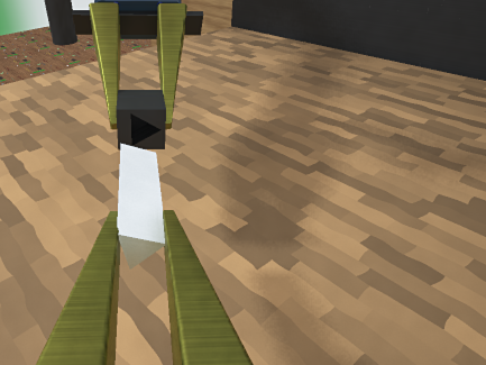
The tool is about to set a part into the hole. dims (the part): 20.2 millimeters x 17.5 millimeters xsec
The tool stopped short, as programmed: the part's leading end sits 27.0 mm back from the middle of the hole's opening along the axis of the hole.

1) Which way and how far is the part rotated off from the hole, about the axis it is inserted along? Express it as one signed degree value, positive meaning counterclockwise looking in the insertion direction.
+13°

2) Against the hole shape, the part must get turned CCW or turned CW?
CW

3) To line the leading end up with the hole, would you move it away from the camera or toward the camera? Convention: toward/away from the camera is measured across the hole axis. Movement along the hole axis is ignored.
toward

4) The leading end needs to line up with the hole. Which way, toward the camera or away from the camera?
toward

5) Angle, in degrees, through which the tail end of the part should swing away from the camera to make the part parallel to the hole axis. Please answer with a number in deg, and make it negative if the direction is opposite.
-1

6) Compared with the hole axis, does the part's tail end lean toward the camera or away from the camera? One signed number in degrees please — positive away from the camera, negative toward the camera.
+1

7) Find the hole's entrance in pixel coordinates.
[141, 130]

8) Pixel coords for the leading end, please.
[135, 157]

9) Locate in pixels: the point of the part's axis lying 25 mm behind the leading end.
[136, 181]

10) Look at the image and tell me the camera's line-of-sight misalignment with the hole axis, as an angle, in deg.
24°

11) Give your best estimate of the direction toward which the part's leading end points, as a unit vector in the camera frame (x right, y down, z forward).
[-0.06, -0.60, 0.80]

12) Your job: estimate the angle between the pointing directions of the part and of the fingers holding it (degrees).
3°

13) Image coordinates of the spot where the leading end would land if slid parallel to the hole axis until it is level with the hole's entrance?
[135, 136]
